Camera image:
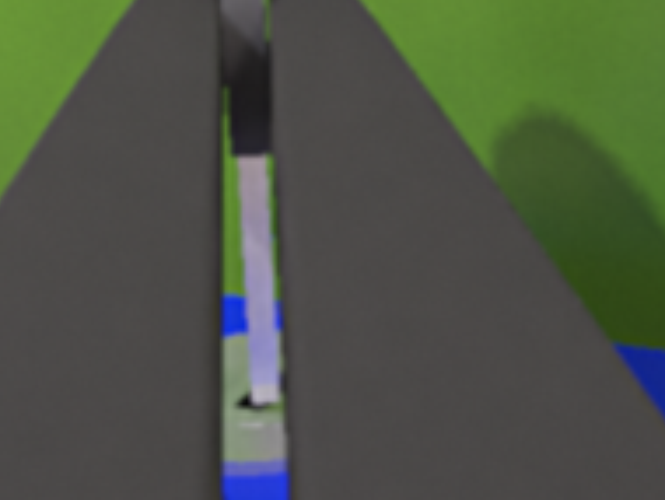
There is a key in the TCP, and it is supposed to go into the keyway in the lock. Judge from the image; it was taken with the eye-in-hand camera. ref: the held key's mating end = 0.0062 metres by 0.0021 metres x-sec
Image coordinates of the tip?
(265,396)

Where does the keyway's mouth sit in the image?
(266,391)

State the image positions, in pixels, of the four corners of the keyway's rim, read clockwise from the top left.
(231,407), (272,371), (301,375), (260,412)

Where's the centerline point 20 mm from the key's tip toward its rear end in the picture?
(253,171)

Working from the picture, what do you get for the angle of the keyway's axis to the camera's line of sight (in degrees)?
65

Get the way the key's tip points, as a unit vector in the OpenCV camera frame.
[0.05, 0.94, 0.32]

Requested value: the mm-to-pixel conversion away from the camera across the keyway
5.4

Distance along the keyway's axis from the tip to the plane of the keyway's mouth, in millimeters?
1 mm

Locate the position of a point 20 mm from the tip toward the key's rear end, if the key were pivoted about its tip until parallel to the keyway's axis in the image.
(240,159)

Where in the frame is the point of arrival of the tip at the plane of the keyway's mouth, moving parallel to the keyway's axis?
(267,410)

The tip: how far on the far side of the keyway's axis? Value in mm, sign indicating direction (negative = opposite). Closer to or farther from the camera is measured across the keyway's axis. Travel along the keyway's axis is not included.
-3

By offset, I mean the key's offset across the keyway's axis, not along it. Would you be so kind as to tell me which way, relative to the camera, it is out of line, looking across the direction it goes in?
Toward the camera

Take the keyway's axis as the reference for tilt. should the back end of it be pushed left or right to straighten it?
left

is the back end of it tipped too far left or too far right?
right

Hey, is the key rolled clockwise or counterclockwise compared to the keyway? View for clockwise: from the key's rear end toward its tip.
counterclockwise

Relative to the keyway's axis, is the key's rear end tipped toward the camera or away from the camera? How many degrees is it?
7° toward

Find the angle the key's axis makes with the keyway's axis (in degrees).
8
